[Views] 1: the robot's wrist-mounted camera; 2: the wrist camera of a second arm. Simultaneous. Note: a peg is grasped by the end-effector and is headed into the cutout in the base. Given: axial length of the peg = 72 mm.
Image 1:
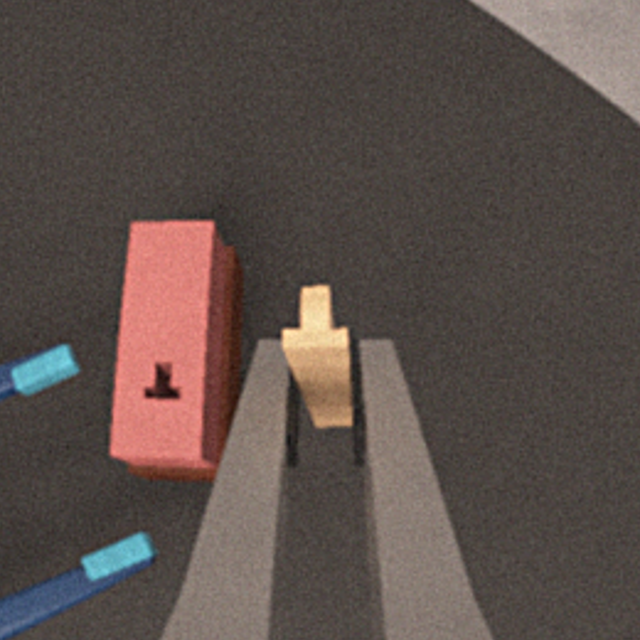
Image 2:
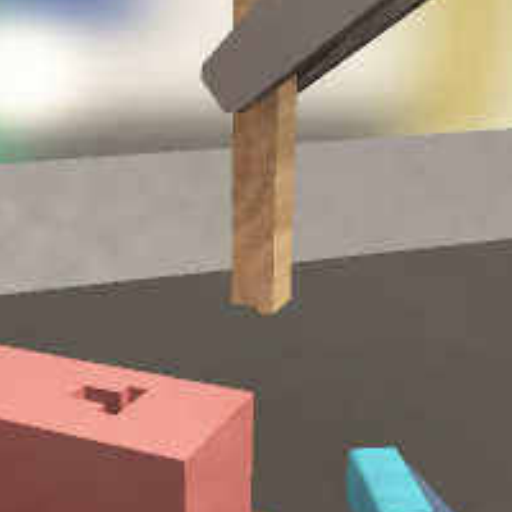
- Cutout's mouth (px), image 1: (162, 380)
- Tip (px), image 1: (334, 408)
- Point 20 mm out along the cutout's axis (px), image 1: (141, 361)
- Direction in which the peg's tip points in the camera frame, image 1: [0.05, 0.38, 0.92]
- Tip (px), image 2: (258, 303)
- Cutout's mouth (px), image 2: (104, 396)
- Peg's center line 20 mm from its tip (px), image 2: (260, 196)
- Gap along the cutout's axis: 2 mm
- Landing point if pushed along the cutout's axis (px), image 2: (258, 314)
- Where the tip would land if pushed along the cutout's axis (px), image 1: (334, 409)
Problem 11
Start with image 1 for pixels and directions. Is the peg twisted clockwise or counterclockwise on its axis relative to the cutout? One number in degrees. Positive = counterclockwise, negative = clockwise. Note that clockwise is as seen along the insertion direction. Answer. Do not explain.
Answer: 0
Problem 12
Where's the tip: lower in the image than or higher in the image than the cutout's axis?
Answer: Lower
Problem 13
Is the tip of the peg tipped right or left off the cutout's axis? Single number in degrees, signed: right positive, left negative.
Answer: 1
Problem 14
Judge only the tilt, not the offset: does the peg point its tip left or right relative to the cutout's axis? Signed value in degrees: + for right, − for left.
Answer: 1
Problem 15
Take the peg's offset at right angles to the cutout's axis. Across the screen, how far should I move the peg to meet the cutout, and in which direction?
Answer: 44 mm to the left
